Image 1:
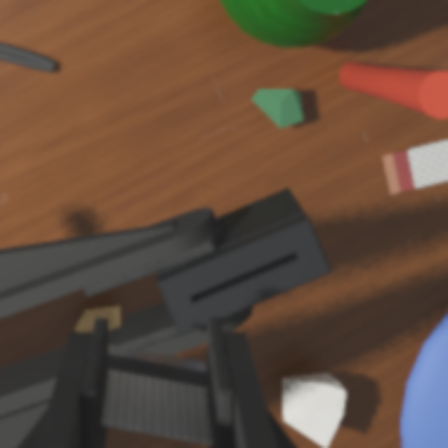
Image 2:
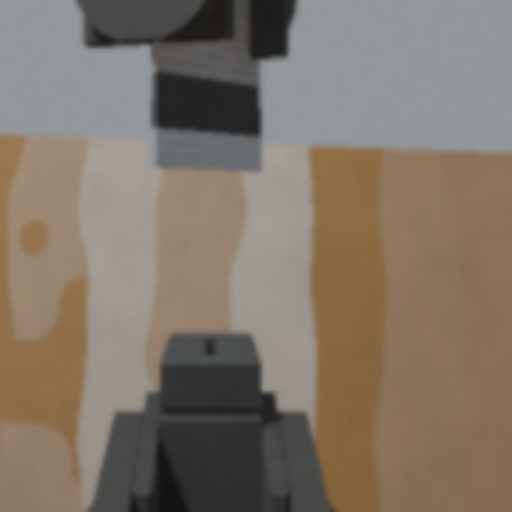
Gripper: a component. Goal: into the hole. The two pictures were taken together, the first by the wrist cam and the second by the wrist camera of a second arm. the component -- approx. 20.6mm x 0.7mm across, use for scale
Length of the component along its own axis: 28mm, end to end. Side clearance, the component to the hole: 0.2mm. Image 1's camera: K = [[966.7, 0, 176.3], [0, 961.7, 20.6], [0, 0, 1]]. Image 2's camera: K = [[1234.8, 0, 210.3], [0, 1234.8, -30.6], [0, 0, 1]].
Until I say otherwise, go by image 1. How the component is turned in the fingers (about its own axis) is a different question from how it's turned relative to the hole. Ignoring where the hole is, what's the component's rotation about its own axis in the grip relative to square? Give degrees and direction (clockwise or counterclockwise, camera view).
11.0° clockwise
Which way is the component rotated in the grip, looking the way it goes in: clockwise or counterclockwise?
clockwise
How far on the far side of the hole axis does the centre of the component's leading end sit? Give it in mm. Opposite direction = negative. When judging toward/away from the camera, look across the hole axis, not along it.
4
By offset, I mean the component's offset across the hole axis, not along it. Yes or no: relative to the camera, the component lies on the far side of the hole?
Yes
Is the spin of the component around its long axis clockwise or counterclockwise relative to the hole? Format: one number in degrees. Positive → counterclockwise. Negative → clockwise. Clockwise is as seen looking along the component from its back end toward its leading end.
-34.1
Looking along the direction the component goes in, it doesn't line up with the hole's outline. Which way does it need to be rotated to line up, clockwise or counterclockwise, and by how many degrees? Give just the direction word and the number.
counterclockwise 34.1
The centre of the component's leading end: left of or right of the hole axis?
left
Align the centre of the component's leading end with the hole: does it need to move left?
no
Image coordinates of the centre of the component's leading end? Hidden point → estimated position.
[156, 355]
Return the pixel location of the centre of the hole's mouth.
[244, 278]
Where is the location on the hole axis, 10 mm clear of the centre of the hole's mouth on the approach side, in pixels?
[249, 295]
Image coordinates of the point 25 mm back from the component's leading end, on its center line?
[156, 422]
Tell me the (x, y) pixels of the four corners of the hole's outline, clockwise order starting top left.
[191, 297], [295, 253], [298, 259], [194, 303]
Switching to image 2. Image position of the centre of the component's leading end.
[209, 170]
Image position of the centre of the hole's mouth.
[210, 345]
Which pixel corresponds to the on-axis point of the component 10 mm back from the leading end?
[209, 79]
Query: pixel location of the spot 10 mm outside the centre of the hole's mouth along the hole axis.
[210, 260]
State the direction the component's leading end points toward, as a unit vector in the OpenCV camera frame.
[0.00, 0.98, -0.19]
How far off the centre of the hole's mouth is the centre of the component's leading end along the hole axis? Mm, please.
20 mm
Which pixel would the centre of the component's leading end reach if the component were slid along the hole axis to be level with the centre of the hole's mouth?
[209, 362]
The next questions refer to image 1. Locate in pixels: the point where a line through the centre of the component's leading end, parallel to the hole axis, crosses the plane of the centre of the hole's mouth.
[157, 314]
